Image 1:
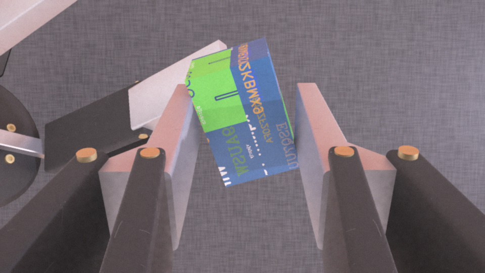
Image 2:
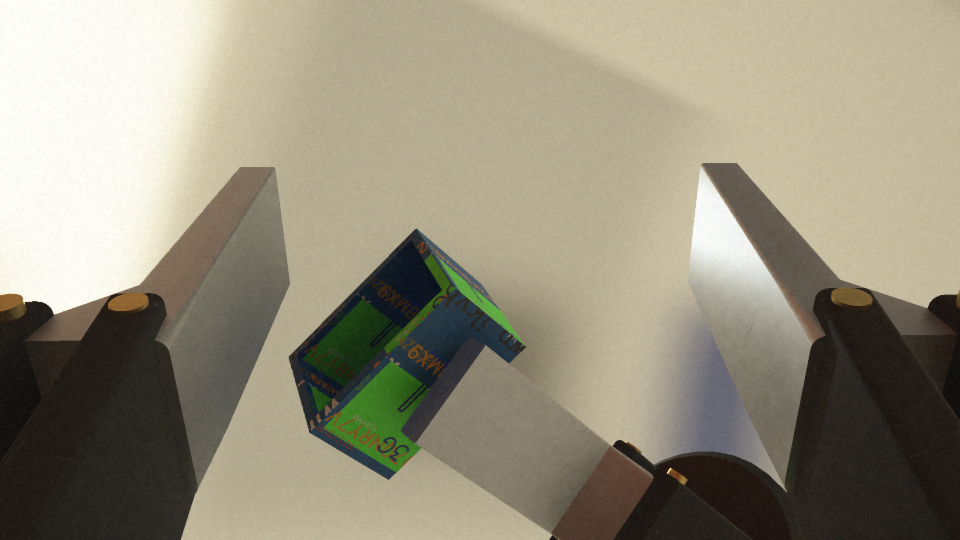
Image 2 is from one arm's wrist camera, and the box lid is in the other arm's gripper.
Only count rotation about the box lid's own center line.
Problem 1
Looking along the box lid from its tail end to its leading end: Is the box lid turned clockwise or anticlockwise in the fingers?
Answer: Anticlockwise
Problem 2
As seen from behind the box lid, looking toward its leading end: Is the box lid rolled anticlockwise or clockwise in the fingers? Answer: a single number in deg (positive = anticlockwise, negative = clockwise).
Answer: +17
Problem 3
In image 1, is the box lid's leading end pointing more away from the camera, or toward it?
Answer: Away
